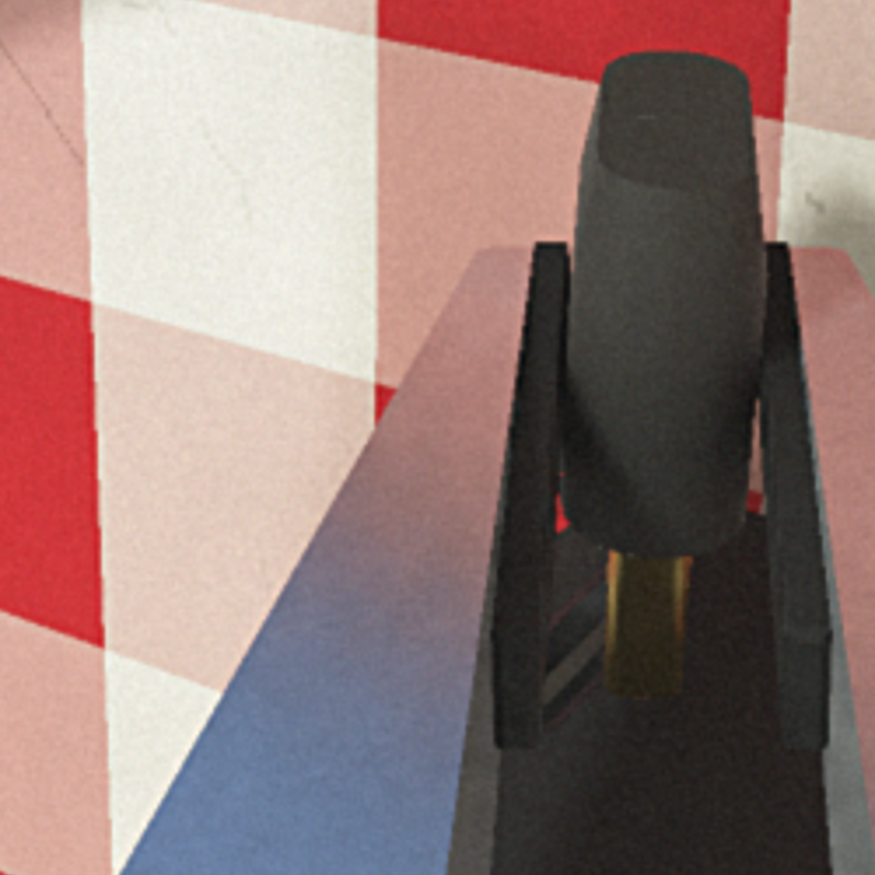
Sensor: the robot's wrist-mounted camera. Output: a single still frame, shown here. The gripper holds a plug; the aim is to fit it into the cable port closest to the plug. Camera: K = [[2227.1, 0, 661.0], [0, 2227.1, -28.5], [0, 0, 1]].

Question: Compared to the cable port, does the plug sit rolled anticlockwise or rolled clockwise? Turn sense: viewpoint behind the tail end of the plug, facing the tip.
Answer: Anticlockwise
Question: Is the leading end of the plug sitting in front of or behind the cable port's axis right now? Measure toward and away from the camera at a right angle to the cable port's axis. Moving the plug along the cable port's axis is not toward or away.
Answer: In front
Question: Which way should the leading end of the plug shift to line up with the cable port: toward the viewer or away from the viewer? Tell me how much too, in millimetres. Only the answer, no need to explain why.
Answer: Away, 1 mm
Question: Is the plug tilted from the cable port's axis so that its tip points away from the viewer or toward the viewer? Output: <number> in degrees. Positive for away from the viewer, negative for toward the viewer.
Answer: 4
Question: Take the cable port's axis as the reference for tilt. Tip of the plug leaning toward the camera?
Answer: No
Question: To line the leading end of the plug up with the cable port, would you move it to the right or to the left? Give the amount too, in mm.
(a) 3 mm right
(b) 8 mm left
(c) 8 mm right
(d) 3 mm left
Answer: d
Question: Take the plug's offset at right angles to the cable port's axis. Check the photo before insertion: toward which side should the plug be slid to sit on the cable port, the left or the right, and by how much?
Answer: The left, 3 mm
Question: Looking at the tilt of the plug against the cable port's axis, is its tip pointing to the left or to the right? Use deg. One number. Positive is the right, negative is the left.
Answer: -1
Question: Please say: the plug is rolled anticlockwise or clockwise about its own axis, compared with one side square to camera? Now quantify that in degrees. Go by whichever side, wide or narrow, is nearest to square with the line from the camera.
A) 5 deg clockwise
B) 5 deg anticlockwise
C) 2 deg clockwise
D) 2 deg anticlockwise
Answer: D
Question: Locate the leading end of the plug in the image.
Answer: [643, 597]
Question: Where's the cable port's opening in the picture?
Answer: [588, 636]
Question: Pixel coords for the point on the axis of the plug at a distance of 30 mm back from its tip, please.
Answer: [675, 133]
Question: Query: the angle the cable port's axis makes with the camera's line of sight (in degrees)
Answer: 57 deg
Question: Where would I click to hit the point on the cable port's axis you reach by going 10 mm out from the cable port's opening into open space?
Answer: [594, 486]
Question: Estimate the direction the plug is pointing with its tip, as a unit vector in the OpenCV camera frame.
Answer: [-0.06, 0.93, 0.35]
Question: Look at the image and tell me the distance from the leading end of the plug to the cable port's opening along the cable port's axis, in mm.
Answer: 4 mm
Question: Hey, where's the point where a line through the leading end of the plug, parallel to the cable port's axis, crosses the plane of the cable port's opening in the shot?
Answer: [640, 651]
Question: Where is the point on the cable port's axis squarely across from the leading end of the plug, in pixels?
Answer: [590, 582]
